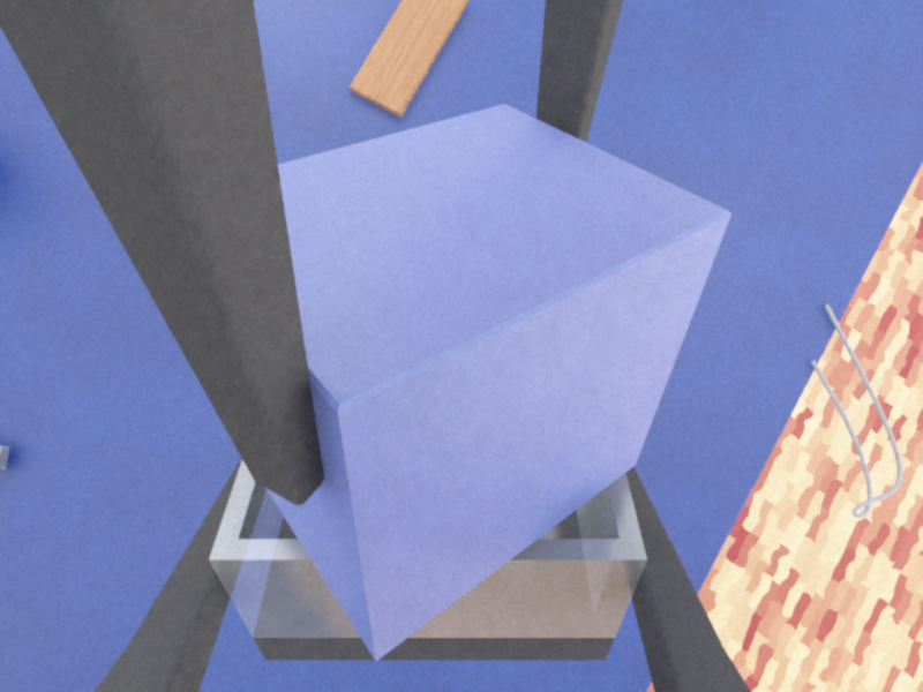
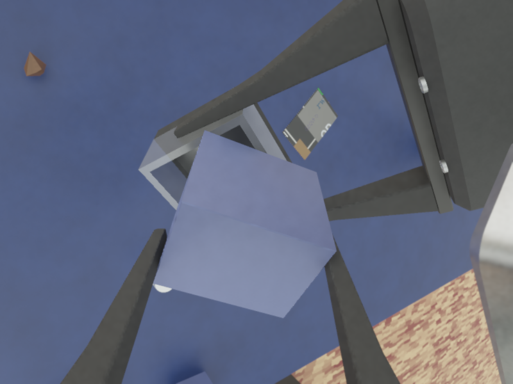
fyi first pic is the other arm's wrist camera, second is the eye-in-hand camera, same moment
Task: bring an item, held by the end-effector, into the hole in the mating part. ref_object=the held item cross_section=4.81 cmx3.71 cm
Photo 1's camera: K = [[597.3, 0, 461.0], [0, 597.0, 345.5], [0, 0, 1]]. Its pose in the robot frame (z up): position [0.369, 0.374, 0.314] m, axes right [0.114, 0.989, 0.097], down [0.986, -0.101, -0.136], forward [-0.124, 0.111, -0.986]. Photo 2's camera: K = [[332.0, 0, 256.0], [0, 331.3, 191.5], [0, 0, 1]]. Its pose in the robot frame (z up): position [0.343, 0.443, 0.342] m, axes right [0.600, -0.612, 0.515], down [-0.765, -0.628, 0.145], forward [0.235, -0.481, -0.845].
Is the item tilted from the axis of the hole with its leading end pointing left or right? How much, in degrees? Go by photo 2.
1 degree right
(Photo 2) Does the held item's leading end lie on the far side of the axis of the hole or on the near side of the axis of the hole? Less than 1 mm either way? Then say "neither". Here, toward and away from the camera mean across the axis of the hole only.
Near side
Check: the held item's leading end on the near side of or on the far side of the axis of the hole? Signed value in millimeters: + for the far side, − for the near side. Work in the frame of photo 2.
-7
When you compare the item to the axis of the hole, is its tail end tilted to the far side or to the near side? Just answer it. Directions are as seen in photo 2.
Near side
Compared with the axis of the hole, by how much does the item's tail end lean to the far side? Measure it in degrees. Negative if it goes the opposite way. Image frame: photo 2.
-2
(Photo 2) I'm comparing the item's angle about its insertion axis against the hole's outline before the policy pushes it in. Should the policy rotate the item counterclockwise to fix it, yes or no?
No.
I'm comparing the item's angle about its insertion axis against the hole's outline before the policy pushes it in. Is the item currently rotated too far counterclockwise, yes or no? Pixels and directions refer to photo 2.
Yes.
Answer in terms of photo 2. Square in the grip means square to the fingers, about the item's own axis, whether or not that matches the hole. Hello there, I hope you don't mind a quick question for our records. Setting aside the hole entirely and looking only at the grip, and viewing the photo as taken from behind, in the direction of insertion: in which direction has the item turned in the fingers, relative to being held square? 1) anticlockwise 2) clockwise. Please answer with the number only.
2
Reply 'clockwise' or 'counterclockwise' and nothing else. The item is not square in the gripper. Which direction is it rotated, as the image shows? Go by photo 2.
clockwise
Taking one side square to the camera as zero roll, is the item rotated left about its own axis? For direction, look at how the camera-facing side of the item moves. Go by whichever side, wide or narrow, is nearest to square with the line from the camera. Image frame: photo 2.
No
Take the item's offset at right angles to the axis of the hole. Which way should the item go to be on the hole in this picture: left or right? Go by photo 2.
left
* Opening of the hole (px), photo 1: (434, 422)
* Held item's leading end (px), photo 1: (443, 463)
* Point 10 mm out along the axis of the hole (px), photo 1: (432, 381)
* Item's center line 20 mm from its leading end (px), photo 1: (445, 373)
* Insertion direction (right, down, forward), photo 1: [0.00, 0.74, 0.67]
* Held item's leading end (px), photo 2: (245, 186)
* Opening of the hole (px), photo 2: (228, 196)
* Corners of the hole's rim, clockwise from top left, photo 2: (149, 171), (239, 124), (300, 218), (220, 250)
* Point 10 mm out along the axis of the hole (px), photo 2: (227, 211)
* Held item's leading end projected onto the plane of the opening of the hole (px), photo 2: (245, 185)
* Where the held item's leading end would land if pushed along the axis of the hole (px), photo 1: (443, 468)
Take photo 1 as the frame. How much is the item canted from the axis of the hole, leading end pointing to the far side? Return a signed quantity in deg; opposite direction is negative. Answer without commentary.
0
